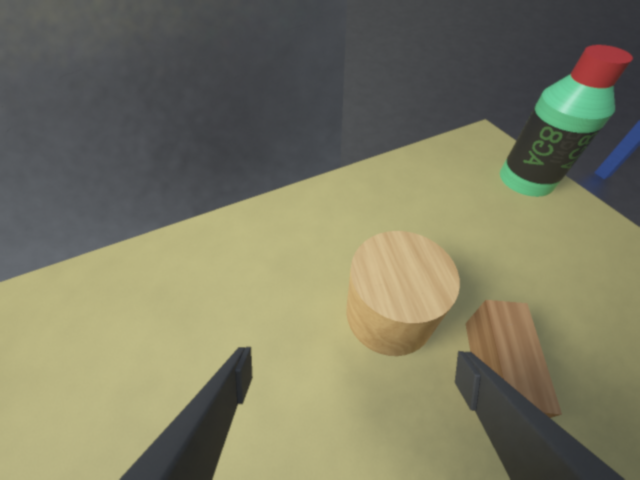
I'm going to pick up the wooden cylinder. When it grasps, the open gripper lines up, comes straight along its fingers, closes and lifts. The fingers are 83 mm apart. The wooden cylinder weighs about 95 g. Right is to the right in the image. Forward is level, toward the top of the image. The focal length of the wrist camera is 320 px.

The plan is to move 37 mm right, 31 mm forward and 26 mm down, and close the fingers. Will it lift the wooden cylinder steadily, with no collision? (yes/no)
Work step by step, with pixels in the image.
Open fingertips: (337, 317) and (494, 320)
Their height above the table: 50 mm
Way in: clear.
The fingers overlap it by 5 mm from their tips.
They meet a corner or a slope.
That's too steep for friction to hold.
Answer: no
